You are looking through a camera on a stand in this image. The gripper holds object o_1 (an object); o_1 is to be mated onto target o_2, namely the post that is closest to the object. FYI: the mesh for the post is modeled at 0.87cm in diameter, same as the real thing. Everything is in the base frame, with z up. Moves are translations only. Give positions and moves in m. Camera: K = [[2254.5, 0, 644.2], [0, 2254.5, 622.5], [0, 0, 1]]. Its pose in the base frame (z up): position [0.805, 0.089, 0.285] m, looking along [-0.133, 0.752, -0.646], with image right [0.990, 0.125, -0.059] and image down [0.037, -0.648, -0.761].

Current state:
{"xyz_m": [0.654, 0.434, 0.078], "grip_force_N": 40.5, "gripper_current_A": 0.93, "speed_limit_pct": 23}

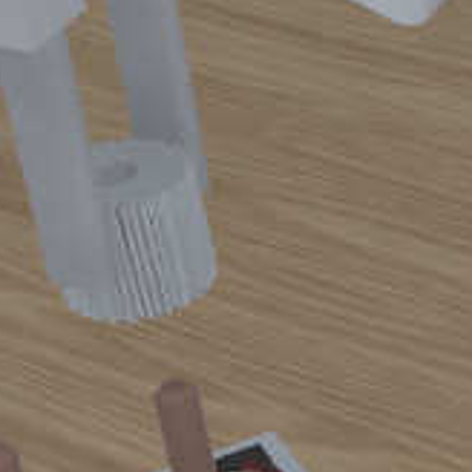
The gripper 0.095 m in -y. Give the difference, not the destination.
[0.000, -0.095, 0.000]
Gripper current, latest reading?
0.93 A
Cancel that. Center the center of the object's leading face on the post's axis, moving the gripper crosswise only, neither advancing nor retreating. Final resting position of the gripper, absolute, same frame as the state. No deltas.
[0.655, 0.436, 0.078]
